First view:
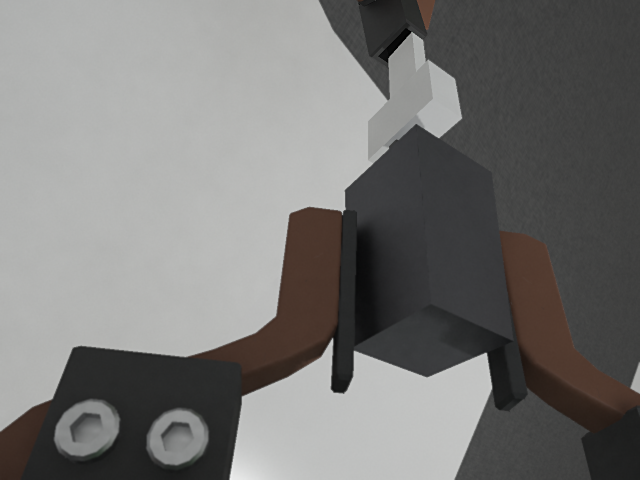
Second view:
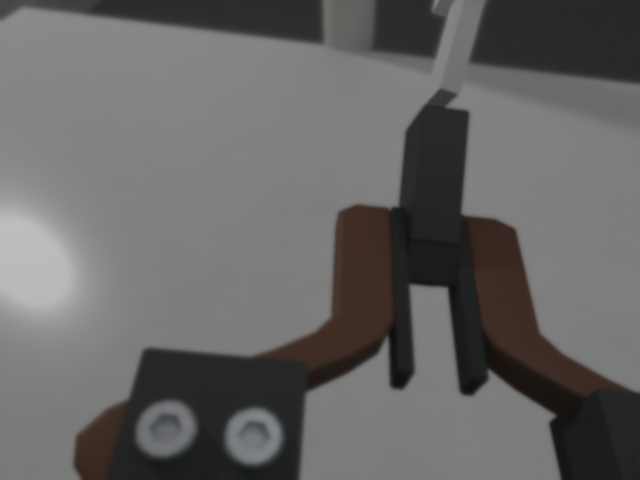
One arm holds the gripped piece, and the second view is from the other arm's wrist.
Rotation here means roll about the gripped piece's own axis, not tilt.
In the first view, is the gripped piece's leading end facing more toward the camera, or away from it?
Away

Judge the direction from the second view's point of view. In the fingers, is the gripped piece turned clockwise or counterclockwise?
Counterclockwise
